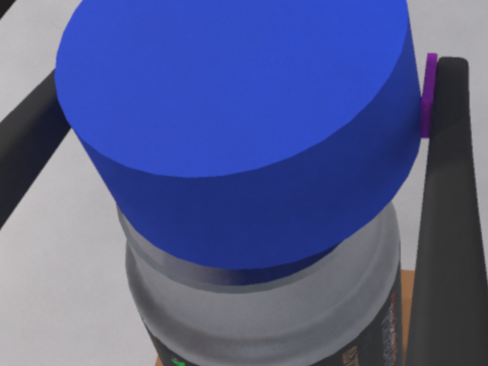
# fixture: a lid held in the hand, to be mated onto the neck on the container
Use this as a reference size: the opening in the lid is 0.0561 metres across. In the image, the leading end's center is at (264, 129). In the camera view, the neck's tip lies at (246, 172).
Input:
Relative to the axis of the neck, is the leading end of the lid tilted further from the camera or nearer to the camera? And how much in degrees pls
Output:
2° nearer

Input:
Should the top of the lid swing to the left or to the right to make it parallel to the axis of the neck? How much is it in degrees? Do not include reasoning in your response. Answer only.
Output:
5° right

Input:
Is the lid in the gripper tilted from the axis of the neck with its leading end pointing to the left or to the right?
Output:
Right

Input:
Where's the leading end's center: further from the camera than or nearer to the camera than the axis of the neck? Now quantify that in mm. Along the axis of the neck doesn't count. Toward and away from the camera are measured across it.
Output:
5.7 mm nearer

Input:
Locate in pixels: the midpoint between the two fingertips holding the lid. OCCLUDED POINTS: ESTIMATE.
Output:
(271, 62)

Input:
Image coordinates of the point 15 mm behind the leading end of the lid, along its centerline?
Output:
(246, 77)

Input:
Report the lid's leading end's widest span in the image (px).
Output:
321

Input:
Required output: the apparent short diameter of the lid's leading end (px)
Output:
245

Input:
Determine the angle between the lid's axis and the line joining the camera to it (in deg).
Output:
40

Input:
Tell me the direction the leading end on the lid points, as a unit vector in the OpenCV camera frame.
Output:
[0.15, 0.64, 0.76]

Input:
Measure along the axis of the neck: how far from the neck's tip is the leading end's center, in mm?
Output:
19.9 mm

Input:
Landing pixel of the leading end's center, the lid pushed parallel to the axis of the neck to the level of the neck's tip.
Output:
(275, 189)

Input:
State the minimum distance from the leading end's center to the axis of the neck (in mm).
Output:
7.6
